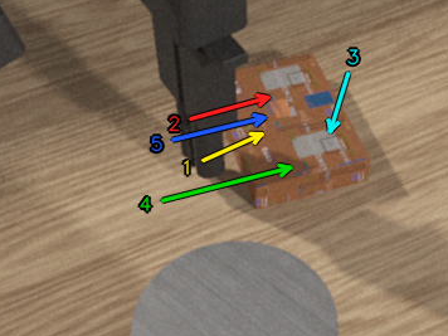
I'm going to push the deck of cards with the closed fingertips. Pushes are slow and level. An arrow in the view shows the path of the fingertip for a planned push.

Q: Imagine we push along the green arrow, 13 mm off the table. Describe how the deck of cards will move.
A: It slides, and turns counterclockwise by about 25° (seen from above).
